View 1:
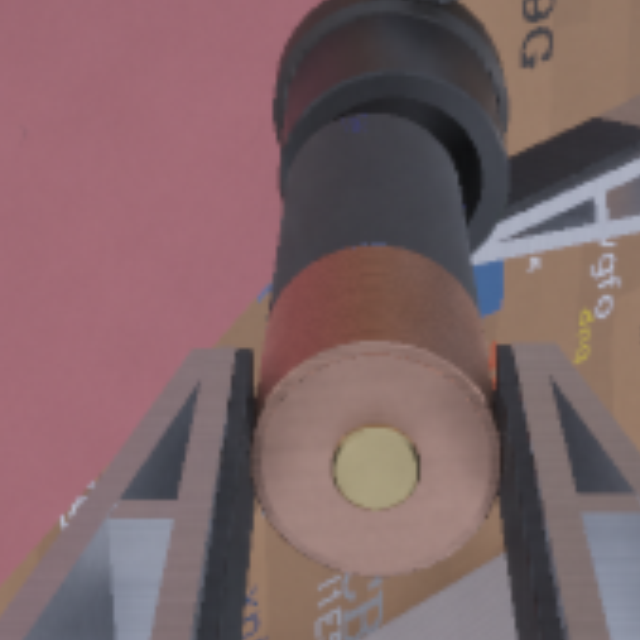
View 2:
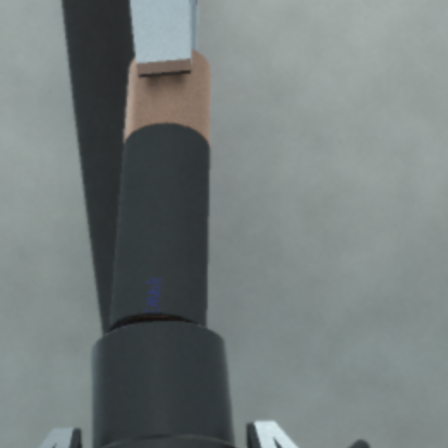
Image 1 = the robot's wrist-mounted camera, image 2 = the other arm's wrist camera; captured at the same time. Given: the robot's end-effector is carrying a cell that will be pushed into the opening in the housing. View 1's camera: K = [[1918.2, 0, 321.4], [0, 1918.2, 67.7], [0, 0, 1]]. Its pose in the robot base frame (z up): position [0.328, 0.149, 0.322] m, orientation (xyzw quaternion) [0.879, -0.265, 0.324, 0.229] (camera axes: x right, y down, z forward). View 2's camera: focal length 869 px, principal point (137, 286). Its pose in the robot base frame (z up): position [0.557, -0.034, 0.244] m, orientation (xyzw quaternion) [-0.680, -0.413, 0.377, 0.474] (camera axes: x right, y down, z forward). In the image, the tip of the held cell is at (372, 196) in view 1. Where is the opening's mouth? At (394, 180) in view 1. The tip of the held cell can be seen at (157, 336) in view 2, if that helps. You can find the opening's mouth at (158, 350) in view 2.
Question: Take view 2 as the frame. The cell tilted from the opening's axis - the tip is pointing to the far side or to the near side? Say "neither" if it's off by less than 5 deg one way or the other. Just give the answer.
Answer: neither
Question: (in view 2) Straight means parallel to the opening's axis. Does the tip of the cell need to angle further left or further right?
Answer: Further right
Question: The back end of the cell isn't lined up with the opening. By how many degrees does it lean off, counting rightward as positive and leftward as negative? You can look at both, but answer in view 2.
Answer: +5°
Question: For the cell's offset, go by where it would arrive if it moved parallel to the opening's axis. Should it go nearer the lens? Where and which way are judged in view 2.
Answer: Yes
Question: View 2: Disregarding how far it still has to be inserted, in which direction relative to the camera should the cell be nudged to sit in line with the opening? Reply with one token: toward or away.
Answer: toward
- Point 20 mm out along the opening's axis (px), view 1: (397, 257)
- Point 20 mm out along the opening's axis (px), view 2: (153, 256)
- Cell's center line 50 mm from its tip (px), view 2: (167, 125)
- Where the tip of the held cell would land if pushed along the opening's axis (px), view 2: (158, 355)
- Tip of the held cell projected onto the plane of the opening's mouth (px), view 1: (372, 182)
